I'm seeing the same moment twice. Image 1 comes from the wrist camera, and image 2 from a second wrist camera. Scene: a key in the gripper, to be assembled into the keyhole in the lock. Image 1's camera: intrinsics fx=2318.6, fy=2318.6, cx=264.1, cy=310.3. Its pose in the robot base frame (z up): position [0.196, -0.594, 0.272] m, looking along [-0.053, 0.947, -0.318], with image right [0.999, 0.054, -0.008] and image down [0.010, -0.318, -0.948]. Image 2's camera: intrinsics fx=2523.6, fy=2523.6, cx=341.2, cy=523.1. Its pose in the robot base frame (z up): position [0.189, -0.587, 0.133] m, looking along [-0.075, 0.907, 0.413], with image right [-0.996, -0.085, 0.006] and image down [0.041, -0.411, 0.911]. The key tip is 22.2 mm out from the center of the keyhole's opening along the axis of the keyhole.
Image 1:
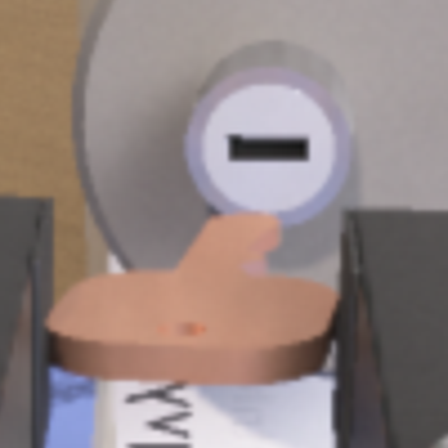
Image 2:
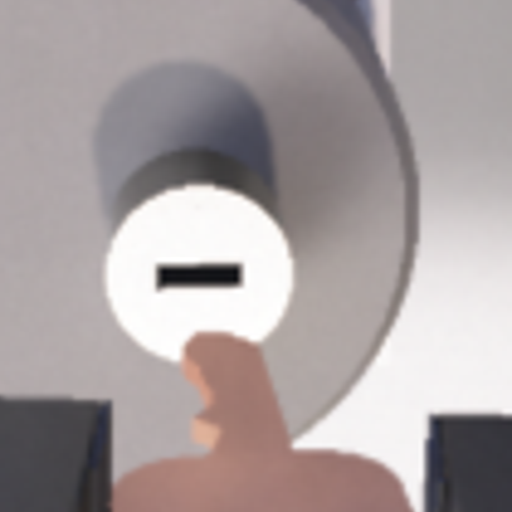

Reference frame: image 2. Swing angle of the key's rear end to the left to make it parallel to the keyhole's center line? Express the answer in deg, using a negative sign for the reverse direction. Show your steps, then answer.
Tip at [208, 340]
30 mm back along its center line: [253, 494]
If it were straight, that would be at [222, 475]
The difference has a component of 28.8 px to the right
At about 13.07 px/mm, that's 28.8 / 13.07 = 2.2 mm
Its rear end leans asin(2.2 / 30) = 4° that way, so its tip points to the left
So: 4

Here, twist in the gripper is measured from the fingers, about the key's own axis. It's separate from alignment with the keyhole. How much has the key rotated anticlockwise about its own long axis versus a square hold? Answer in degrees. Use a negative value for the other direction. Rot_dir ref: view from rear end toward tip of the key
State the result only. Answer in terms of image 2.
2

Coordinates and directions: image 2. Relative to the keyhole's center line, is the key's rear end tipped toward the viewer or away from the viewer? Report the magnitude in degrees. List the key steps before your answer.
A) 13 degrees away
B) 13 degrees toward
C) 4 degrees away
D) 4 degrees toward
If it were straight, the key would be seen about 20° from end-on
It's seen about 24° from end-on
Its rear end leans 24 - 20 = 4° away from the viewer, so its tip points toward the viewer
So: C
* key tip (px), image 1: [256, 223]
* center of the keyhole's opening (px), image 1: [268, 148]
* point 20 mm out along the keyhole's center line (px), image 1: [257, 200]
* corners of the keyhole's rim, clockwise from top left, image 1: [227, 135], [309, 135], [309, 161], [227, 161]
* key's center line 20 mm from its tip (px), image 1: [225, 274]
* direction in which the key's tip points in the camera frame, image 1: [0.13, -0.26, 0.96]
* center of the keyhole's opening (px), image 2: [199, 275]
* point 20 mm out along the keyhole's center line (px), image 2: [207, 349]
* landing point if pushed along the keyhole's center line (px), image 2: [199, 259]
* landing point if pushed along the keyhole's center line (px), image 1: [268, 163]
